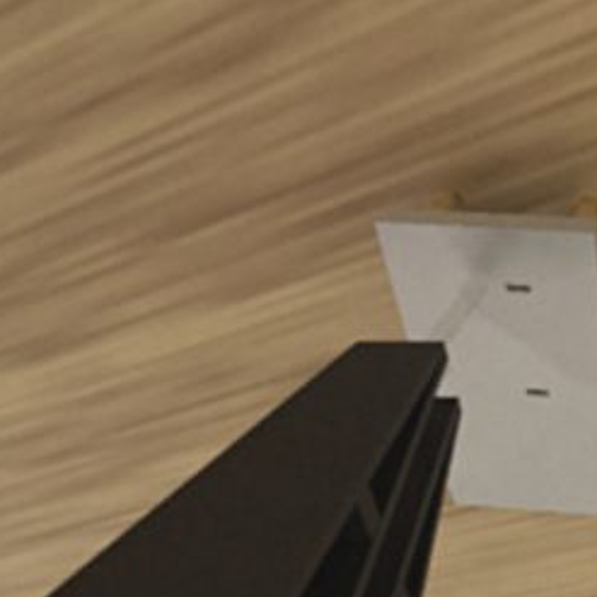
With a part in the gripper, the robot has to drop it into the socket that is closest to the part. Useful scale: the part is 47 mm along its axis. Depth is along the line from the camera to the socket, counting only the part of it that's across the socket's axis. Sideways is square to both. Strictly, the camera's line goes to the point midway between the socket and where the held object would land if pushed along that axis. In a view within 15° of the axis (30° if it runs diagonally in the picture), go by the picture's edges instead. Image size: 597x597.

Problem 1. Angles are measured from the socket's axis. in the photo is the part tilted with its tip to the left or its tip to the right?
right
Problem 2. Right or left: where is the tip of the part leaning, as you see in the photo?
right
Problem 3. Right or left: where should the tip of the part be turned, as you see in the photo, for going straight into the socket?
left
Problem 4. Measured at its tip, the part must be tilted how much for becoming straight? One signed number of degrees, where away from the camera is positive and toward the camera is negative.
+5°
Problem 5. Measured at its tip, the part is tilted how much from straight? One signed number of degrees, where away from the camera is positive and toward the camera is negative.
-5°
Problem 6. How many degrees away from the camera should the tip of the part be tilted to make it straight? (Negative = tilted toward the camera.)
5°
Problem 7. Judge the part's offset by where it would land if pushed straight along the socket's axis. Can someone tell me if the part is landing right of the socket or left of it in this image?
It's landing left of it.
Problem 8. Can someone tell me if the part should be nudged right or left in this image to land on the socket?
It should be nudged right.
